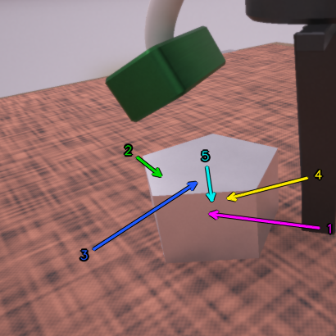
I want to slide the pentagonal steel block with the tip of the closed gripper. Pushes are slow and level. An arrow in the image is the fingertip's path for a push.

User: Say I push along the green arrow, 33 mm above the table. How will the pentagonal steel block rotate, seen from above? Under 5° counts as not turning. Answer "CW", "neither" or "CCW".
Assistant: CCW
